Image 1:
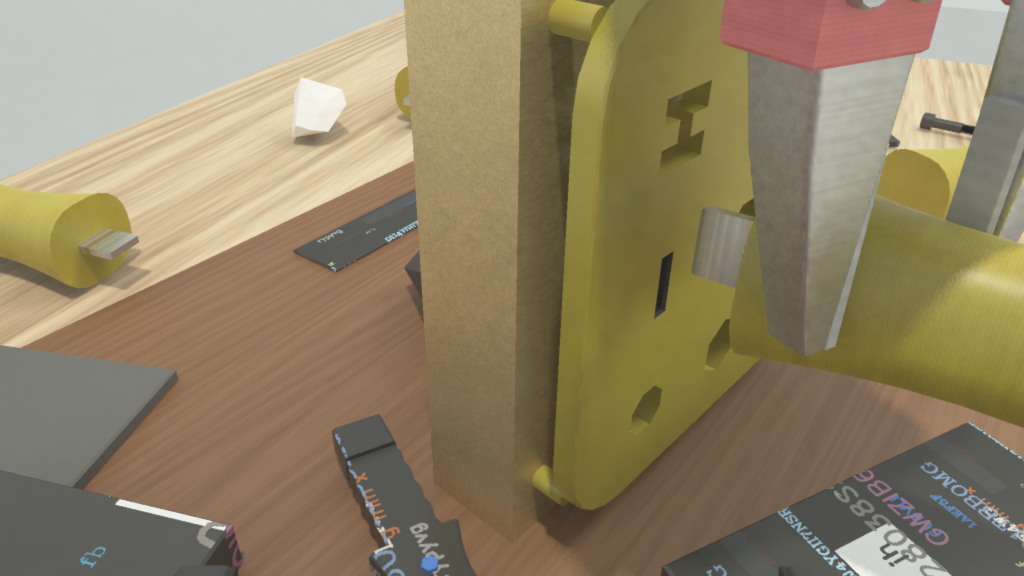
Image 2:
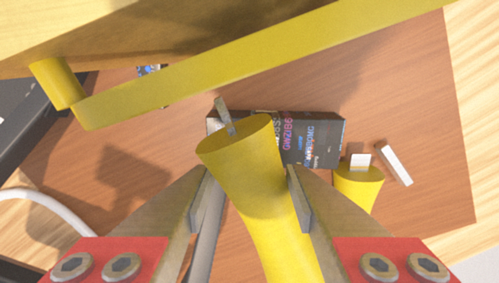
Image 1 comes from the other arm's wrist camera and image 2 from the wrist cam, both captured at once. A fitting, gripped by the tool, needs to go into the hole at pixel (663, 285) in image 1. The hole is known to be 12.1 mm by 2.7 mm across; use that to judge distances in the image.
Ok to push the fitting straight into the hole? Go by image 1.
No. Swing the fitting's tail end 5° toward the bottom of the picture, pivoting on its tip. Turn it 9° anticlockwise, as seen from its tail end. Shift the fitting 9.9 mm toward the bottom of the picture and 8.2 mm further from the camera. Then slide it straight in.

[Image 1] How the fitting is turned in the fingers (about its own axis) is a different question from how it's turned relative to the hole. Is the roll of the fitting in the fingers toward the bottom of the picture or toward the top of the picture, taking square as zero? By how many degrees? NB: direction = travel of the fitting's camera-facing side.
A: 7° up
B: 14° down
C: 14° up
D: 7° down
A

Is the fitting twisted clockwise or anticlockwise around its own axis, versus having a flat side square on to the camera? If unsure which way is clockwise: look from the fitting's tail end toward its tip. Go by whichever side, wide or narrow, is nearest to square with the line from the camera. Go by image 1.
anticlockwise

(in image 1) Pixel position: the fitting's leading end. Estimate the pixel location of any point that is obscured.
[699, 239]

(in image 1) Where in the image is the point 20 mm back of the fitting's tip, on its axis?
[817, 274]

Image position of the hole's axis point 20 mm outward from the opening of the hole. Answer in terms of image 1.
[764, 330]

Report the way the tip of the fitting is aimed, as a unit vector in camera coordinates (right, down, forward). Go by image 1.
[-0.78, -0.30, 0.55]

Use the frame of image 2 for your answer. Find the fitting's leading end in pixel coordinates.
[217, 97]

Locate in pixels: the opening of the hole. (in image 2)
[219, 75]

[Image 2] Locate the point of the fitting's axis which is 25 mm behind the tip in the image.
[246, 161]

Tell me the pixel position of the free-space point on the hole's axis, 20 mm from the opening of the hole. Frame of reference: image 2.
[237, 123]

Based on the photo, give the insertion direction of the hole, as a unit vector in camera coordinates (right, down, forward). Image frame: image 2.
[-0.33, -0.89, -0.33]

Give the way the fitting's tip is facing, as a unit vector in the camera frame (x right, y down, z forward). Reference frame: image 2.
[-0.39, -0.88, -0.27]

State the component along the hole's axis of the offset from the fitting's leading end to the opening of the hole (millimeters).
6.2 mm

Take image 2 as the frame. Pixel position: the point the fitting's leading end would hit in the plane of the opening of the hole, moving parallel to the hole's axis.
[210, 79]

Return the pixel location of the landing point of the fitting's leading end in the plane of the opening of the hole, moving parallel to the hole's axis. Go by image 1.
[667, 227]

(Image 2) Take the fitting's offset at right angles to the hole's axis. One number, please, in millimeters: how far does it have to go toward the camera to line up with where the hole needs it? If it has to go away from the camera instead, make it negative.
-12.2 mm

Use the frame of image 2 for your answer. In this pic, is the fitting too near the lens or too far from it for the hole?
Too near

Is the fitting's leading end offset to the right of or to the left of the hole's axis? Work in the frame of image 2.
left

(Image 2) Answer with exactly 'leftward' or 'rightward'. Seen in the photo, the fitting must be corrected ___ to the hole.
rightward
